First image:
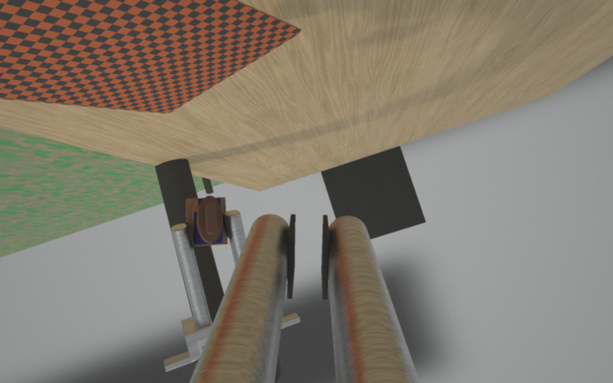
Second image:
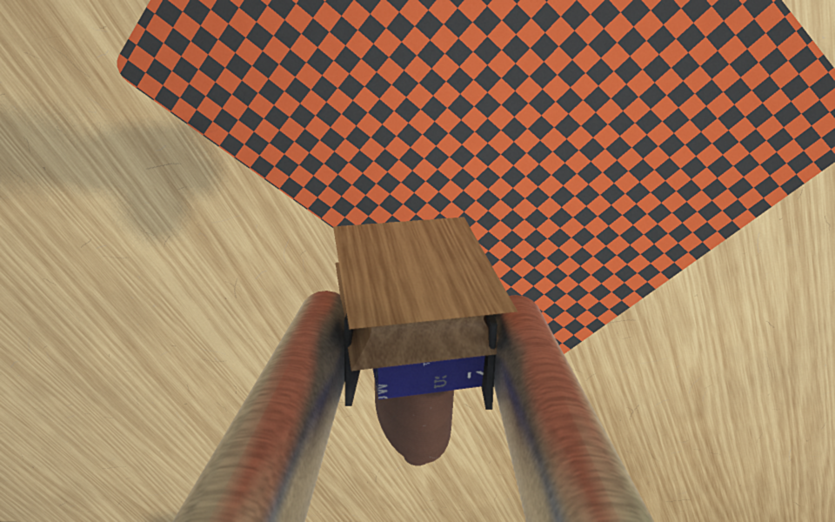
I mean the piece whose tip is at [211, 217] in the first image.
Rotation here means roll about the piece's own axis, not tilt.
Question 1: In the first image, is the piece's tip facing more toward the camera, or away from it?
toward
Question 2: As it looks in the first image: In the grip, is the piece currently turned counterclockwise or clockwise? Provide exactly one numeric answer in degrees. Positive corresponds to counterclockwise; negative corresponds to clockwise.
-12
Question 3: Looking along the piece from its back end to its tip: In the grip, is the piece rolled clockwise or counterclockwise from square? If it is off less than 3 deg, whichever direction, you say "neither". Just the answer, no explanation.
counterclockwise
